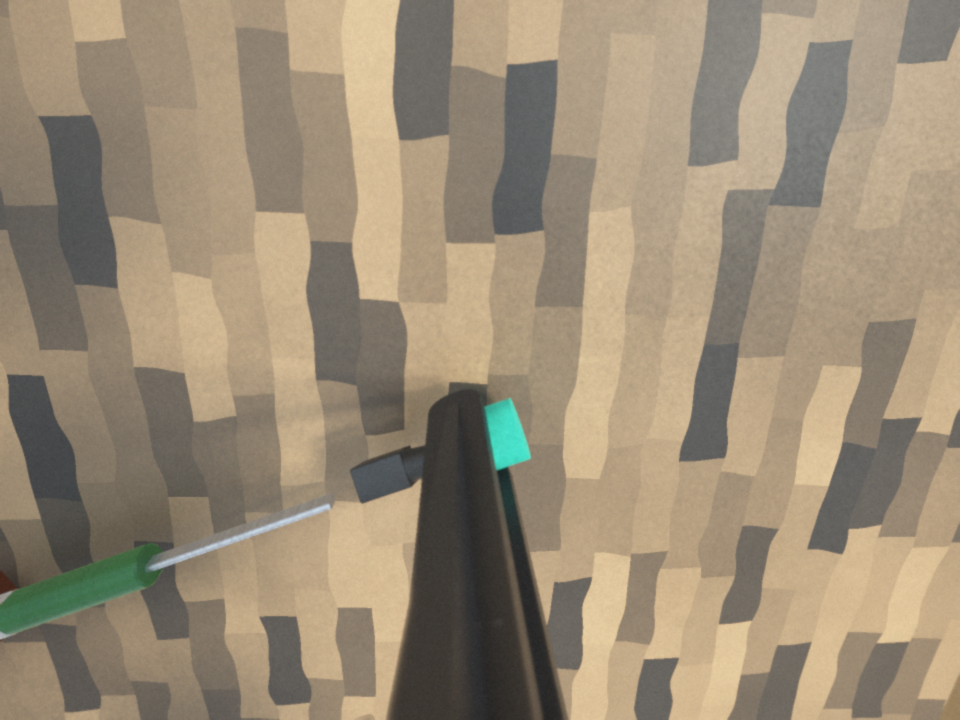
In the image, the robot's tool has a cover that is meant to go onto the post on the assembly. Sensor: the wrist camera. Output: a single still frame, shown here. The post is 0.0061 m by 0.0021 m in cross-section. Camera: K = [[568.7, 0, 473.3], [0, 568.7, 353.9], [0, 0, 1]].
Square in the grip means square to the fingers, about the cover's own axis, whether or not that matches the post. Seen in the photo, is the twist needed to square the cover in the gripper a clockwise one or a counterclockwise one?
It's a counterclockwise twist.
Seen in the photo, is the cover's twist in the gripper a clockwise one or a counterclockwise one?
It's a clockwise twist.
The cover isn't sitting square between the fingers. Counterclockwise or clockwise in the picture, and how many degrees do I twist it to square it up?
Counterclockwise, 23°
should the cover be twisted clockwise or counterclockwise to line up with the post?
counterclockwise
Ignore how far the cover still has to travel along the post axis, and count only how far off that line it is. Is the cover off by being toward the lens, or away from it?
Toward the lens, 3.9 mm.
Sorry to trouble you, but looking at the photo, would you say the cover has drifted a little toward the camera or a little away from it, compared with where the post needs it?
toward
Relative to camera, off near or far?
Near
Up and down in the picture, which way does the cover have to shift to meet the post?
Down
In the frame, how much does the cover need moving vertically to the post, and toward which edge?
2.1 mm, toward the bottom edge
